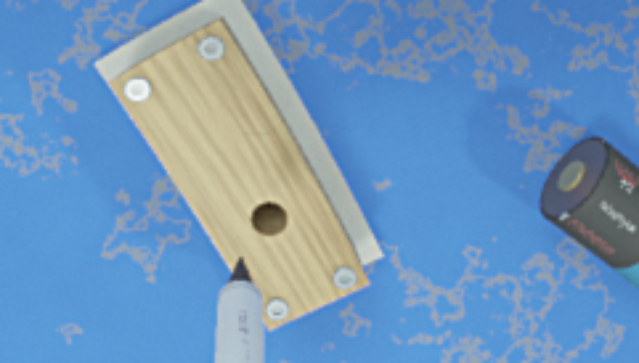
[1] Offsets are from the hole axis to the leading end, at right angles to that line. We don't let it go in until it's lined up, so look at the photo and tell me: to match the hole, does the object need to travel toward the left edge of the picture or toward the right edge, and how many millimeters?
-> Toward the right edge, 7.4 mm
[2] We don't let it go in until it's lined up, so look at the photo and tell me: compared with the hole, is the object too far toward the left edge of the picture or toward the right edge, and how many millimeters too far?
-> Toward the left edge, 7.4 mm
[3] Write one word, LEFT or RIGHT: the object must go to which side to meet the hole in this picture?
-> RIGHT
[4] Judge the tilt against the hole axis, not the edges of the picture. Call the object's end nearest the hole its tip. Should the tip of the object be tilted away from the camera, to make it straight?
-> Yes
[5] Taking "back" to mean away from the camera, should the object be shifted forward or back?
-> back
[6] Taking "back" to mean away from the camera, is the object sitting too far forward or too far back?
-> too far forward
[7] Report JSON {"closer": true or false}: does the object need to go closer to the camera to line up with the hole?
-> {"closer": false}
